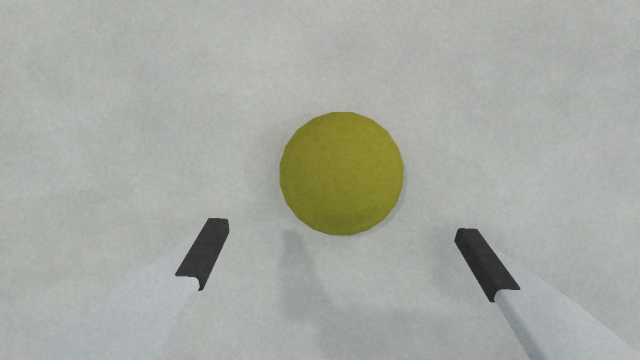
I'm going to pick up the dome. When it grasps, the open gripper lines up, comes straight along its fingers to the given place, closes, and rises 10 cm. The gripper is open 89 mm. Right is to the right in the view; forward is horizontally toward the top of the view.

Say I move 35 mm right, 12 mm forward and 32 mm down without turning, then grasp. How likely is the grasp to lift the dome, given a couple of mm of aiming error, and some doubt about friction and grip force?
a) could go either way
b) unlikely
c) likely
b

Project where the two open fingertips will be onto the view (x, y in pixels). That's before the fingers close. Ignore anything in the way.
(319, 184) and (500, 192)
